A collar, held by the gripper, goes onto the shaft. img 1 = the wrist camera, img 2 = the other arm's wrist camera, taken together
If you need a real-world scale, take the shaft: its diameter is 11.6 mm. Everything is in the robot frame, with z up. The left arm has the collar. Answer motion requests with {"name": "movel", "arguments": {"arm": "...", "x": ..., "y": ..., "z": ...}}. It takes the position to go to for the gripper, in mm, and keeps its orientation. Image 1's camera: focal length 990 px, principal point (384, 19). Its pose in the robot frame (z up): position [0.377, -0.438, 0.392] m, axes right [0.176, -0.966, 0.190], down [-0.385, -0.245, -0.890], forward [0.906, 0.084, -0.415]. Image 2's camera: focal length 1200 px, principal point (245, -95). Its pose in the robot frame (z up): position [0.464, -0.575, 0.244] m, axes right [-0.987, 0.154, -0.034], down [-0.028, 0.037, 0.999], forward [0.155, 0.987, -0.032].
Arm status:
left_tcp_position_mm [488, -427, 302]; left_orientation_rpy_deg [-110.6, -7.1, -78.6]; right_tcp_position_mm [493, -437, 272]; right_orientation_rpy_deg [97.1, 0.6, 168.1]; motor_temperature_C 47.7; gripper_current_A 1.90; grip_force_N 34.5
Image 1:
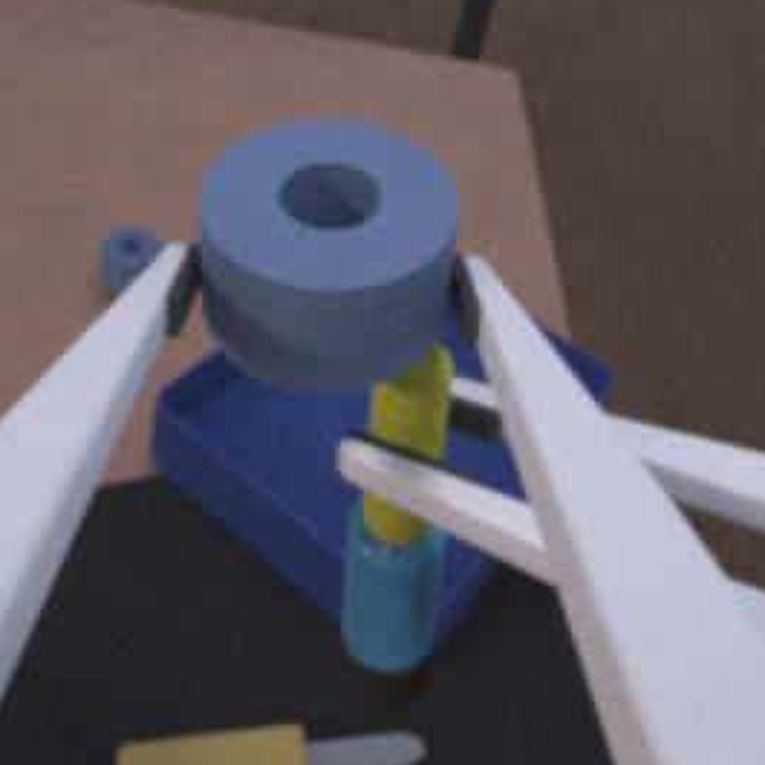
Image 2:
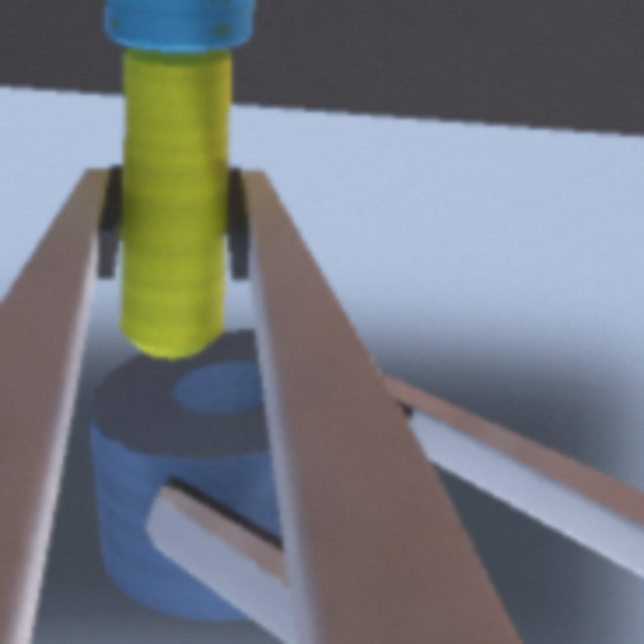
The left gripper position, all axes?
[488, -427, 302]
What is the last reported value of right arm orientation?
[97.1, 0.6, 168.1]
